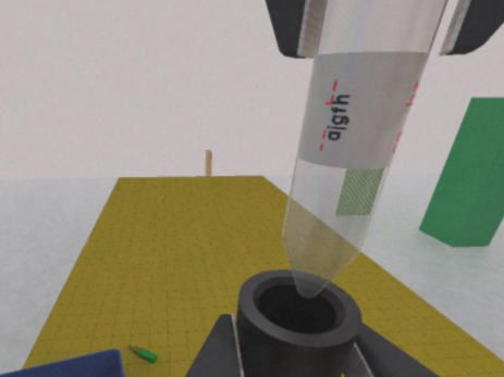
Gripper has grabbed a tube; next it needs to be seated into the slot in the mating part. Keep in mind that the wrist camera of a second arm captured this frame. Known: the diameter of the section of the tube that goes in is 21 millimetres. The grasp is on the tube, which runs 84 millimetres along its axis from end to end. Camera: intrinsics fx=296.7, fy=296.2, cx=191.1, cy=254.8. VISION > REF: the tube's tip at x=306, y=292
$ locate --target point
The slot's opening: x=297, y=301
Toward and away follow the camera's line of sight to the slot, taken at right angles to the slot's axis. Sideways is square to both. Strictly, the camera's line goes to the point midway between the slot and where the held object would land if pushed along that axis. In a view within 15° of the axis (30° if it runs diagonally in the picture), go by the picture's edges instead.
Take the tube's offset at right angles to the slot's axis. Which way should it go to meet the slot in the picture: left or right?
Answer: Left

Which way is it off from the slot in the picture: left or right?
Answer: Right

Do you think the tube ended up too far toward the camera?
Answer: No
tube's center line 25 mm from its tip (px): x=325, y=219
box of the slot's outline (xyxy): [259, 280, 337, 328]
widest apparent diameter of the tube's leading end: 18 px
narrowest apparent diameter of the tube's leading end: 10 px
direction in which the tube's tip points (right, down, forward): [-0.01, 0.86, 0.51]
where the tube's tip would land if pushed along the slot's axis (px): x=306, y=293
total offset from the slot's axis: 5.9 mm
